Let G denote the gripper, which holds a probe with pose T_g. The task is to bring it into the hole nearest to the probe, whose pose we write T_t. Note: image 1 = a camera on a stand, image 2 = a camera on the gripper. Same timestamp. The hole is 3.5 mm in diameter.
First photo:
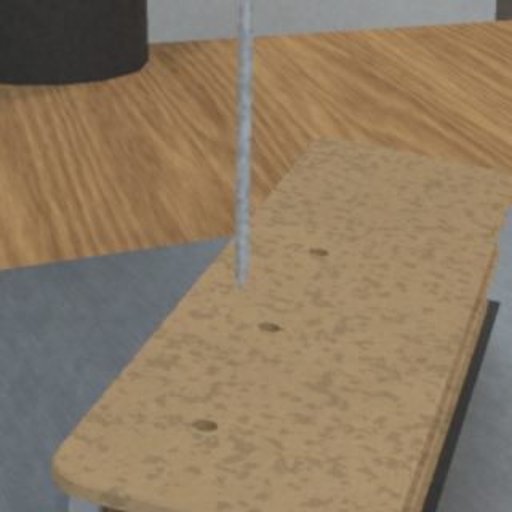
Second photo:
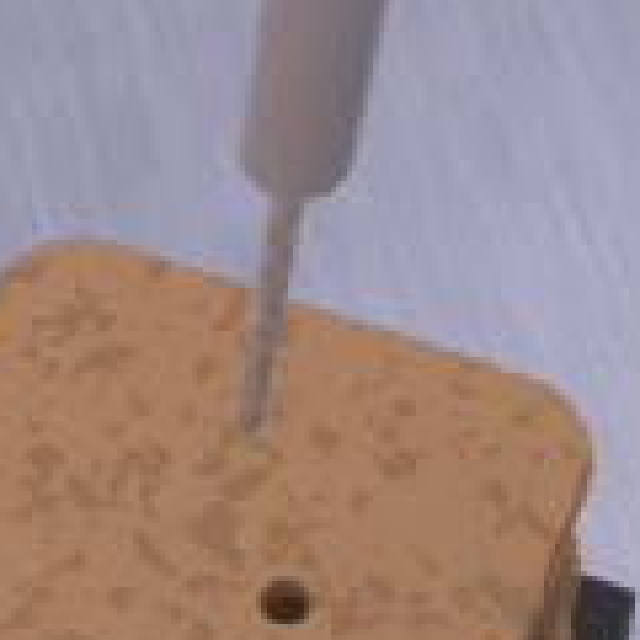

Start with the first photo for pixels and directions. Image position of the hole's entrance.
(205, 425)
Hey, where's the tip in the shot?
(240, 291)
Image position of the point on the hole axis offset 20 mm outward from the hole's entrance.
(223, 287)
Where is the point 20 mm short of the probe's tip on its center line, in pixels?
(243, 132)
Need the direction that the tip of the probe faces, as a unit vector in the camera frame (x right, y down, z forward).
[-0.01, 0.93, 0.36]
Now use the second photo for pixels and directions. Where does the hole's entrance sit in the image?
(286, 601)
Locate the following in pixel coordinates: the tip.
(245, 432)
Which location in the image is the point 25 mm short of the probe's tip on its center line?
(274, 270)
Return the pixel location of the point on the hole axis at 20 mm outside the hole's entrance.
(279, 447)
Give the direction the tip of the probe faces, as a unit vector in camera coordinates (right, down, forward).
[-0.10, 0.40, 0.91]
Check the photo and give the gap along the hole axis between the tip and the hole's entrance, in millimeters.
20
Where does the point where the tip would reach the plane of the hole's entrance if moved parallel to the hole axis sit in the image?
(254, 587)
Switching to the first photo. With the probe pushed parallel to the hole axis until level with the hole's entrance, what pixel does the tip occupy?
(221, 430)
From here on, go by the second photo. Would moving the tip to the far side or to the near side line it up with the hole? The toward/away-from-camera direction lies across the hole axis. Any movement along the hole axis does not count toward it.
near side
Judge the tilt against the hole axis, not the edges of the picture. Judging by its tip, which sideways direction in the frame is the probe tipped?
Left
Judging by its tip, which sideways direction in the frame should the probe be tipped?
Right
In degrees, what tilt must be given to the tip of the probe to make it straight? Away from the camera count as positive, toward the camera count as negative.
-10°
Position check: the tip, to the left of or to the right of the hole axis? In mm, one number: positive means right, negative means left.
-2
